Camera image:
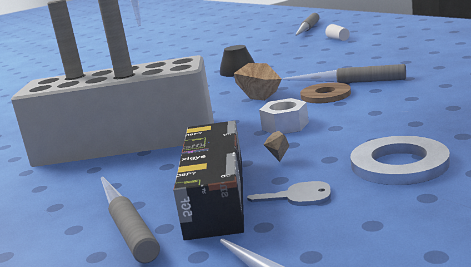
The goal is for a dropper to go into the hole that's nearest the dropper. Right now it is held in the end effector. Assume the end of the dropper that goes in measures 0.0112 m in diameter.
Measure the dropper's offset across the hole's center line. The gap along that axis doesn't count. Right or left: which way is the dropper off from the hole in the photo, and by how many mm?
Left, 2.6 mm
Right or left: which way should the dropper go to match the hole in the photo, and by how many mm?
Right, 2.6 mm
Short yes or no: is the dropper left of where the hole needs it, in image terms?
Yes
